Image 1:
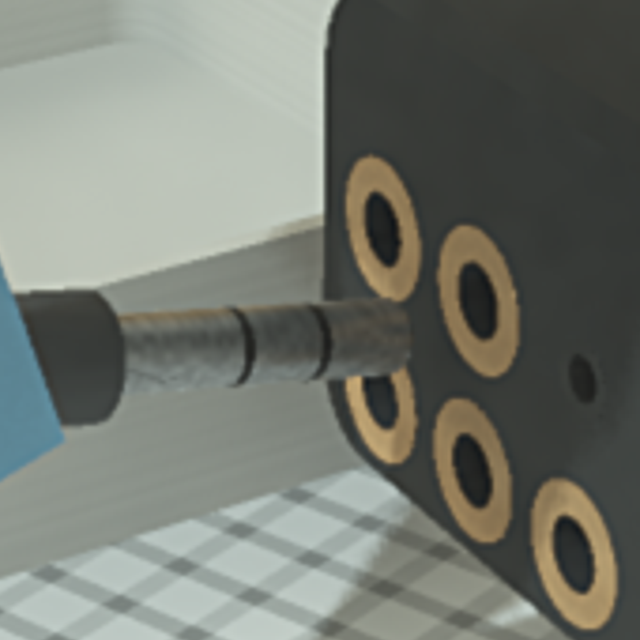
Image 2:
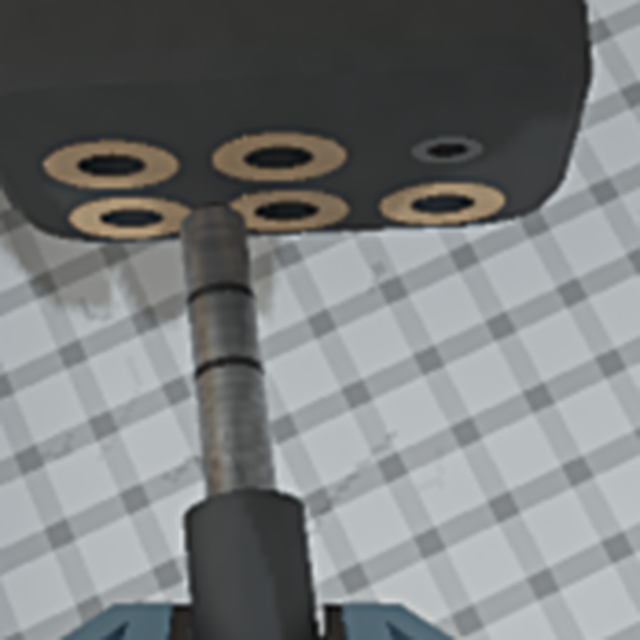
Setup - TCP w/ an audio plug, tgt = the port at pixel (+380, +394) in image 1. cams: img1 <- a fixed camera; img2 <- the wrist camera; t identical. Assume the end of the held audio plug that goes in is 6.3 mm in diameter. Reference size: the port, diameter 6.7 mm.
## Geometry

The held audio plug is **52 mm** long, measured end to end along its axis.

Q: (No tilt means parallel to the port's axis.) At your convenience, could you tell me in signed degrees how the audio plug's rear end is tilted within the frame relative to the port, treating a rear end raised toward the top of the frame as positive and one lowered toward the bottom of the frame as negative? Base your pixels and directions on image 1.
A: +7.6°

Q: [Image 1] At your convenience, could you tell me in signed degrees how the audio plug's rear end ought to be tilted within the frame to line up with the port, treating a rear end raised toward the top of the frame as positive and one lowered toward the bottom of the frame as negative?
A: -7.6°

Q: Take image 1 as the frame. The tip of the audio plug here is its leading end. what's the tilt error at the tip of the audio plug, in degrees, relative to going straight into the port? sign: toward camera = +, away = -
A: -10.6°

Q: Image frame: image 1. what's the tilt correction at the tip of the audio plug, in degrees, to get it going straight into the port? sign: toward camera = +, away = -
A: +10.6°

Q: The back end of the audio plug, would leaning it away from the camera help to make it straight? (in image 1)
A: Yes

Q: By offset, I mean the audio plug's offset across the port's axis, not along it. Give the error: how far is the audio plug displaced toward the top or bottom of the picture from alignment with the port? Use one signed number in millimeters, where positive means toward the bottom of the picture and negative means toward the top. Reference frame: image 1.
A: -4.5 mm

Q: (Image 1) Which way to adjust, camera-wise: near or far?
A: Far.
